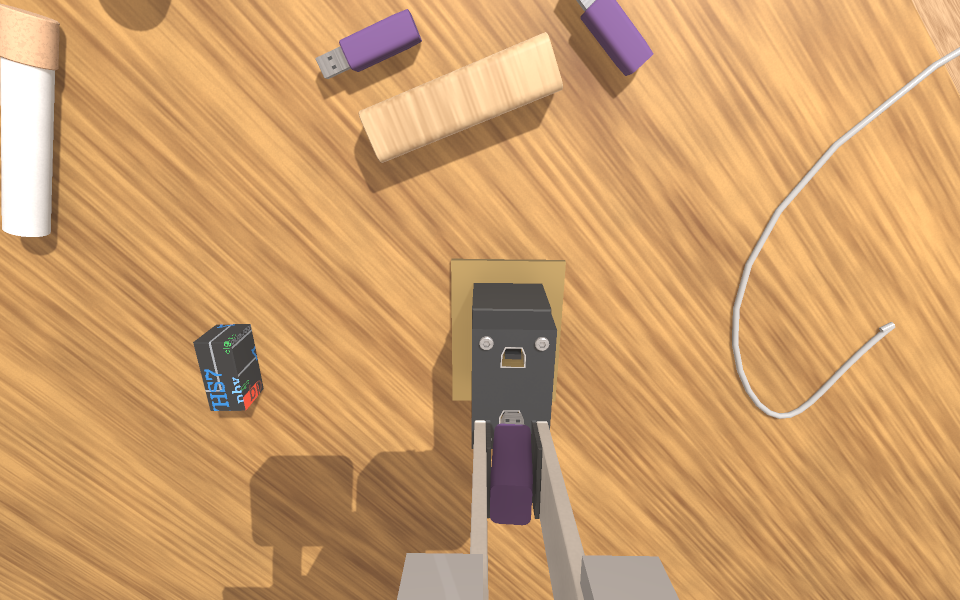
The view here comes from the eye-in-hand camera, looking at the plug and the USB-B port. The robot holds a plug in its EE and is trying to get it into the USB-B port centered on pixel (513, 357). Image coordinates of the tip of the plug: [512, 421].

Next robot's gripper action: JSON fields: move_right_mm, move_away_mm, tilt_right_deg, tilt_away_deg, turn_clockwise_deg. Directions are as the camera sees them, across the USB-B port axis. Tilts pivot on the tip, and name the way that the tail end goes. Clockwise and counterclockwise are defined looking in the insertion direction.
{"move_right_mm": 2.9, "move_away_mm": -11.9, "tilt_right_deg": 3, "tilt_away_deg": 4, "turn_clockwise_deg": 0}
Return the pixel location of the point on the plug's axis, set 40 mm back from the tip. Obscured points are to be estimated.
[510, 499]
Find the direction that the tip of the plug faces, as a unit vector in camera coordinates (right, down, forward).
[0.08, -0.29, 0.95]
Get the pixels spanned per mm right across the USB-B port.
2.6
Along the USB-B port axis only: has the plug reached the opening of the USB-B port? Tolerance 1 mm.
no
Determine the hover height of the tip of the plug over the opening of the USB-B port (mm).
24.6 mm
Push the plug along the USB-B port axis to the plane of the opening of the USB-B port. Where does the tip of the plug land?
[509, 385]
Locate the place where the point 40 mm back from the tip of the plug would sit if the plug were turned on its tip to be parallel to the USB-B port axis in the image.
[520, 507]
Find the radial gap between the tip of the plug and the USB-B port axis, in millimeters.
12.3 mm
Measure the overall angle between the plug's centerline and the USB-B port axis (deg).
5 degrees
